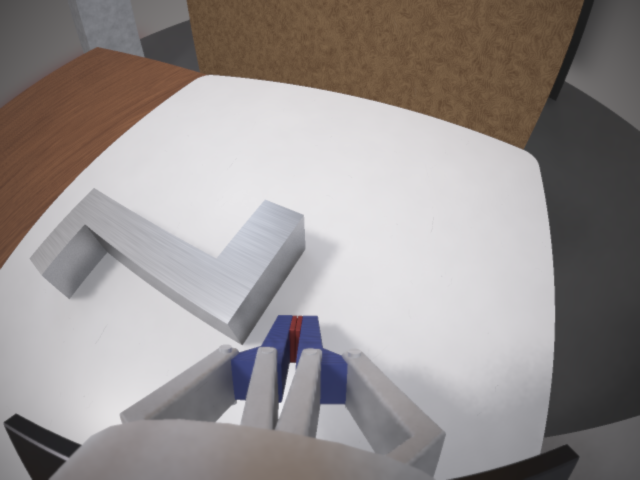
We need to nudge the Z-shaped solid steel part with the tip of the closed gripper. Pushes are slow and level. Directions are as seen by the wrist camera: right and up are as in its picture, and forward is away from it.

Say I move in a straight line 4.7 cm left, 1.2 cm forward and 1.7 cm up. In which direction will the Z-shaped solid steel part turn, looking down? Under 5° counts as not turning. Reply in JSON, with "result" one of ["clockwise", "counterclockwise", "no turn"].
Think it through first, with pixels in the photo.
The push goes from [298, 331] to [214, 292].
In the photo, it goes mostly left.
The center of mass is at [150, 255]. Projected to the push's height, it's at [154, 260].
The push's line passes through the center of mass.
Pushing left, through the center of mass, slides it with almost no turn.
Answer: {"result": "no turn"}

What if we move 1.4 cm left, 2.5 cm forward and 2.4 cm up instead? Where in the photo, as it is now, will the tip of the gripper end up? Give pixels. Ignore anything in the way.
[276, 277]

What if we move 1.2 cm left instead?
[273, 329]

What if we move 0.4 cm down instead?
[298, 339]
